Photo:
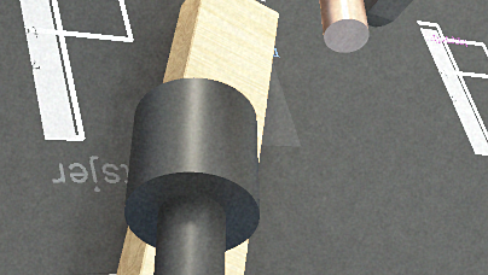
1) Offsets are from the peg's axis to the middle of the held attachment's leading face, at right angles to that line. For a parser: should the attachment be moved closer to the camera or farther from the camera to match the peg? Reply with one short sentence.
It should be moved closer to the camera.
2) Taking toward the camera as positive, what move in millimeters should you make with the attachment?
15 mm
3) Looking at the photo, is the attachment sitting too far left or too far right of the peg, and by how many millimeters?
Too far left, 21 mm
